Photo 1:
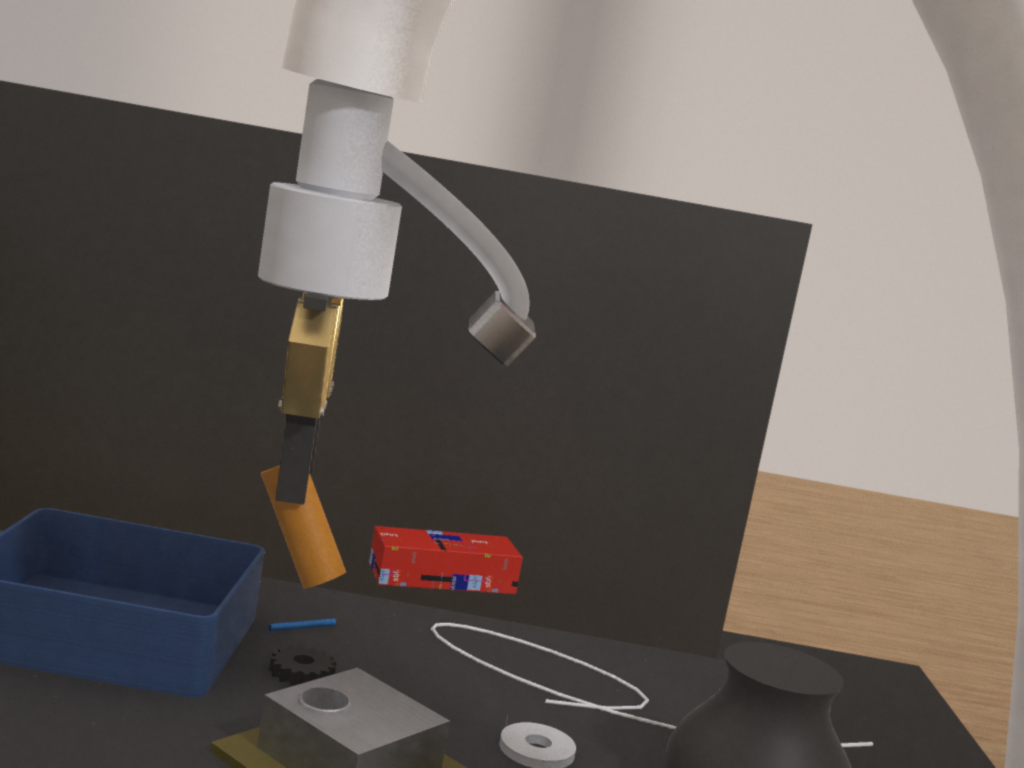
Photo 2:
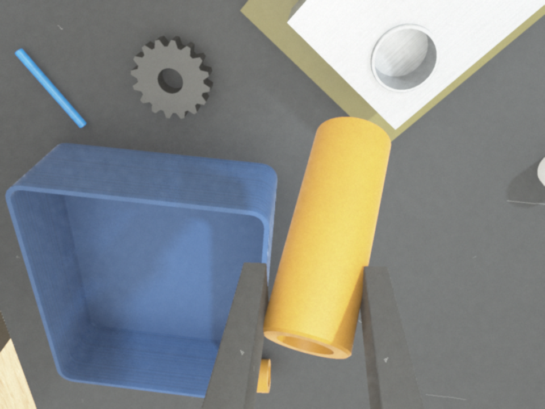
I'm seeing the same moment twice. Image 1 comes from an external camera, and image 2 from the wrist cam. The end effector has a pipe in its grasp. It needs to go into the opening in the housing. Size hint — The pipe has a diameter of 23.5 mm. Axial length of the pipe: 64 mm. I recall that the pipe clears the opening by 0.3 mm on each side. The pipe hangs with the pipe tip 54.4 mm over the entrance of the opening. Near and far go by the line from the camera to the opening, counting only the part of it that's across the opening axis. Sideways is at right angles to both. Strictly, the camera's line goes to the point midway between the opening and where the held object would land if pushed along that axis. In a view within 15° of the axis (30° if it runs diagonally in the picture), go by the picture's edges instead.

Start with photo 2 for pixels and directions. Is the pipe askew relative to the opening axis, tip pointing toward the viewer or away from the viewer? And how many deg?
Toward, 24 degrees

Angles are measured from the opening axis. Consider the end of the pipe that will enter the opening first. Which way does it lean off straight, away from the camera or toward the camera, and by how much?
Toward the camera, 24°

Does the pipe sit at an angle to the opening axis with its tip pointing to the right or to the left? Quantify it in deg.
Right, 22 degrees

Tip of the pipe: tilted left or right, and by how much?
Right by 22°
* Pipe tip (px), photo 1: (324, 580)
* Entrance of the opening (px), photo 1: (325, 698)
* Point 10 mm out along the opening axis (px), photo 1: (327, 680)
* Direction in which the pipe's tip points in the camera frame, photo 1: [0.35, 0.94, 0.00]
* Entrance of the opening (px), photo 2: (405, 60)
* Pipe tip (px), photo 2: (352, 141)
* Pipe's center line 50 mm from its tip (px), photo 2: (317, 292)
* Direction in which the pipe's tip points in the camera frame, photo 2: [0.26, -0.87, 0.43]
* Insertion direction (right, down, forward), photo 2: [0.09, -0.54, 0.84]
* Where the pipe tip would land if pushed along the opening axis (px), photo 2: (345, 85)
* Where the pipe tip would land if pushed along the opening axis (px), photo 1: (310, 676)

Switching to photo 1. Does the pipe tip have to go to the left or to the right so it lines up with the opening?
Right

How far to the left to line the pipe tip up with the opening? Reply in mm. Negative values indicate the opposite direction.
-9.5
